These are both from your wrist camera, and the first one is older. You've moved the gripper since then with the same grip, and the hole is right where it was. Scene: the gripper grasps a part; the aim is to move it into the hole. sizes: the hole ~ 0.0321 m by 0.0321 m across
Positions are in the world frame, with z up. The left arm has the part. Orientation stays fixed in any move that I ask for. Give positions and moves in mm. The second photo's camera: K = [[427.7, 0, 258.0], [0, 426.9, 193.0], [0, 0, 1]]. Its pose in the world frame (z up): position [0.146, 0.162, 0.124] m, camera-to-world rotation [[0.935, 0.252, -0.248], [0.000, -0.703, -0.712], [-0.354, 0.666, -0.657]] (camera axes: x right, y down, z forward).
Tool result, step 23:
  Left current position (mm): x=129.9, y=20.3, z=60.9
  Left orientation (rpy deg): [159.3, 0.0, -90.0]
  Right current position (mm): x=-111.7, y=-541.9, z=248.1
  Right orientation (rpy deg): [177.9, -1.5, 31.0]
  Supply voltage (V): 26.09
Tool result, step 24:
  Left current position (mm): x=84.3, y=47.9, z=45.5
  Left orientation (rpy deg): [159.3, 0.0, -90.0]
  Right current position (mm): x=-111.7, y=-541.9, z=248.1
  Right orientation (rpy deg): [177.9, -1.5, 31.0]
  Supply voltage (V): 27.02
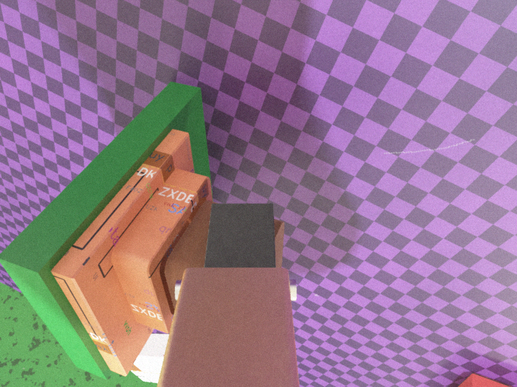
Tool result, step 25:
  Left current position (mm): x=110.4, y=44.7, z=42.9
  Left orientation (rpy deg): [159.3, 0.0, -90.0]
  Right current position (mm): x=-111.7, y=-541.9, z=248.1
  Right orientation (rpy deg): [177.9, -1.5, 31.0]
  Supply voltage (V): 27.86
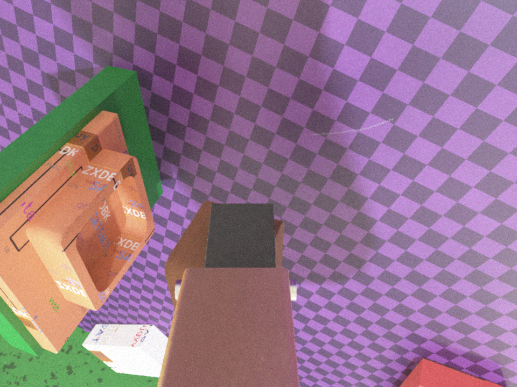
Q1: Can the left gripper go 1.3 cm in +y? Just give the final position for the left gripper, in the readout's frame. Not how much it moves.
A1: x=110.4, y=57.7, z=42.9
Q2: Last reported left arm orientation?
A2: [159.3, 0.0, -90.0]
